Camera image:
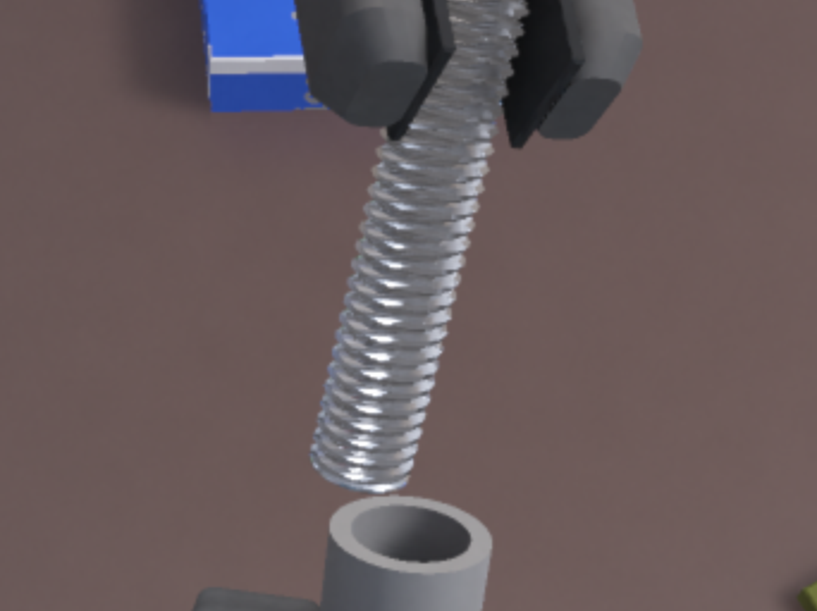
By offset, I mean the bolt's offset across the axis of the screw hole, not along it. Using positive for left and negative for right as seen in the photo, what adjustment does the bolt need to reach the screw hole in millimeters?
-3.5 mm
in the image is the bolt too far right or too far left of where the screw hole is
too far left
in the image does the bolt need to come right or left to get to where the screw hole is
right
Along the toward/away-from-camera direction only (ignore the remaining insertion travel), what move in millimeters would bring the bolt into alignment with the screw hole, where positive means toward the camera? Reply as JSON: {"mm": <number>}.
{"mm": -1.7}
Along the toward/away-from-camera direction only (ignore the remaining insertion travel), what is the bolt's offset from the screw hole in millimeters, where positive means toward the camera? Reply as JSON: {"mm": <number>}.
{"mm": 1.7}
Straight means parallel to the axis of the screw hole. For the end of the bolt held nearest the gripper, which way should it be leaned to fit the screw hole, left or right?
left
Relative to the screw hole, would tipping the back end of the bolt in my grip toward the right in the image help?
No
